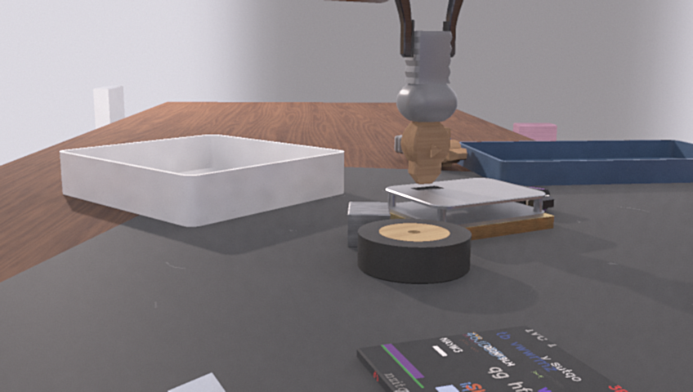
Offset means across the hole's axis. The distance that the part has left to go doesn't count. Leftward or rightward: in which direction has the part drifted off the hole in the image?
Leftward

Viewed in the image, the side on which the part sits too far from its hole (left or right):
Left
